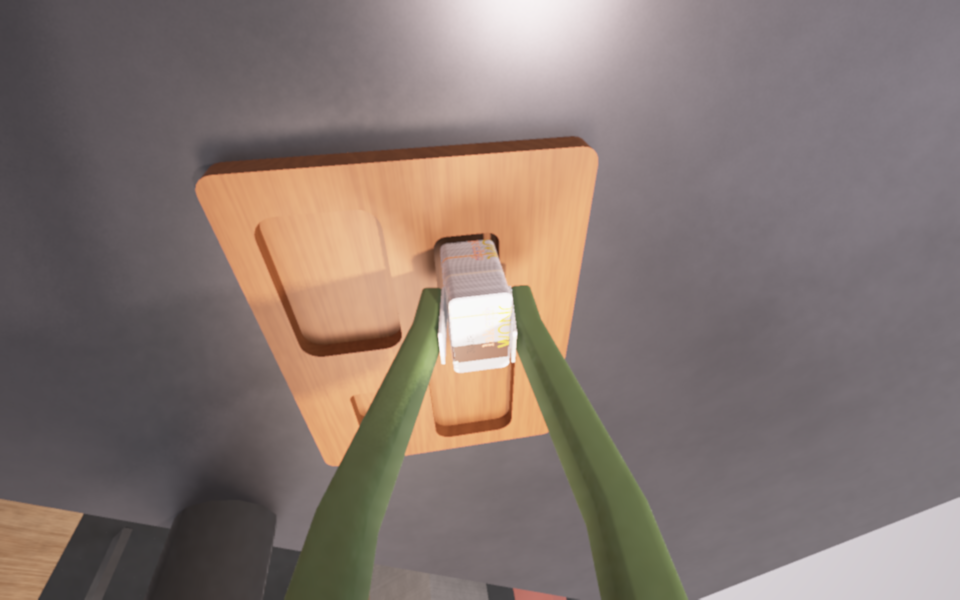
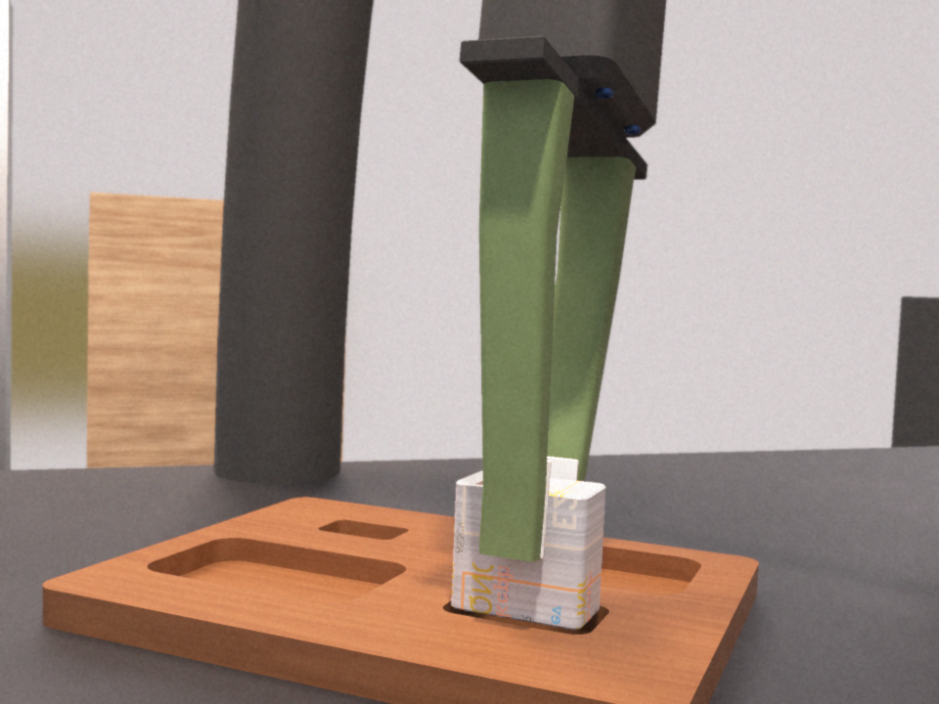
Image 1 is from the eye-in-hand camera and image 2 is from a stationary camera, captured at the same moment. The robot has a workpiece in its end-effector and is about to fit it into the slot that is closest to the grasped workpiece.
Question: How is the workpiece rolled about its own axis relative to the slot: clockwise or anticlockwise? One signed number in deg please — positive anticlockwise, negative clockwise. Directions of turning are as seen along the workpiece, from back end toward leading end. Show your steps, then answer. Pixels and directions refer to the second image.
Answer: Across its leading end, its midline runs from (465, 597) to (589, 619)
Matched to the slot, that would run from (465, 597) to (589, 619)
So it's rolled about 0°
=> 0
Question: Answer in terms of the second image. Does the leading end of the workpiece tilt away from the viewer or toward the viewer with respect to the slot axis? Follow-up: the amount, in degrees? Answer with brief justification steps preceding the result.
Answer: If it were straight, the workpiece would be seen about 72° from end-on
It's seen about 72° from end-on
Its back end leans 72 - 72 = 0°
=> 0 deg
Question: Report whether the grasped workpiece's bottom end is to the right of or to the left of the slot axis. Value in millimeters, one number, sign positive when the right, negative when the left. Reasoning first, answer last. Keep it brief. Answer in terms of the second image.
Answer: Leading end at (525, 608), slot at (526, 609)
Gap along the axis ≈ 0.2 mm
Pushed straight in, it lands at (525, 608)
Its miss has a component of 0.7 px to the left
Scale that way ≈ 3.43 px/mm
Offset = 0.7 / 3.43 = 0.2 mm
=> -0.2
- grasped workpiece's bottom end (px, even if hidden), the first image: (468, 278)
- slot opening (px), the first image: (468, 278)
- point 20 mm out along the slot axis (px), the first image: (474, 306)
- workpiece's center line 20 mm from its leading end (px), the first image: (474, 307)
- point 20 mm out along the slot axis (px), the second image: (529, 541)
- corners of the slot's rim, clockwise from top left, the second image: (436, 610), (473, 584), (613, 607), (587, 637)
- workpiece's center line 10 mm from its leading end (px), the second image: (527, 574)
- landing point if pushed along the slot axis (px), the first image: (468, 278)
